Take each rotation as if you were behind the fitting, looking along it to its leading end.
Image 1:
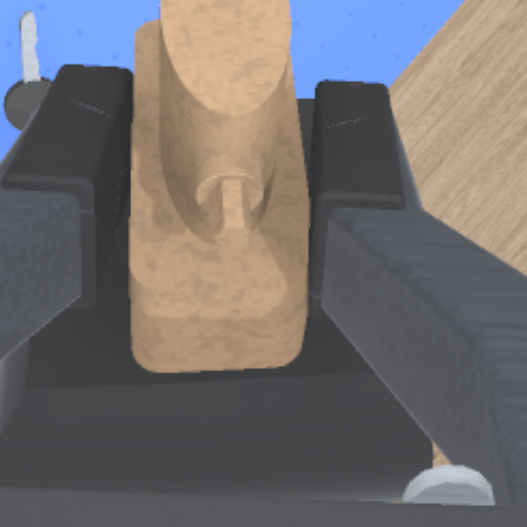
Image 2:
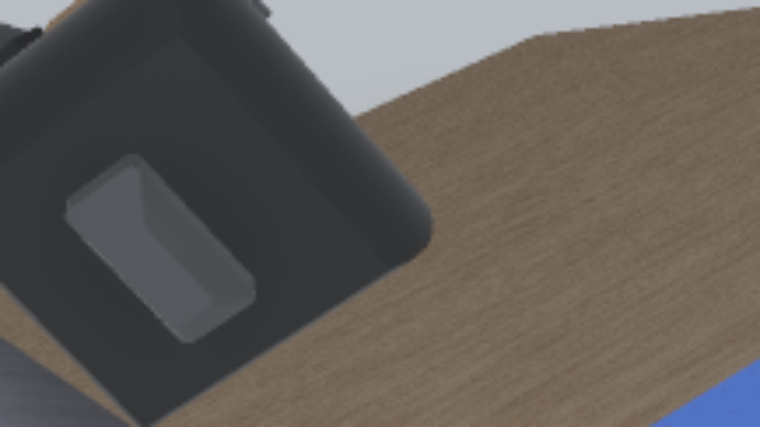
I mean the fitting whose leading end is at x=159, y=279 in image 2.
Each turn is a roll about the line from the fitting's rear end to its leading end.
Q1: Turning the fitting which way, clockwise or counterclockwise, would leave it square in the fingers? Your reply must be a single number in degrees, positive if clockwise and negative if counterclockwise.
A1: 7
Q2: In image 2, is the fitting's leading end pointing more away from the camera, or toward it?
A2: Toward
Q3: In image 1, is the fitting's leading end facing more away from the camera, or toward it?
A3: Away
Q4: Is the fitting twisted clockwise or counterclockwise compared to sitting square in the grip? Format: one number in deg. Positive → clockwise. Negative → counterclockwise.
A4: -7
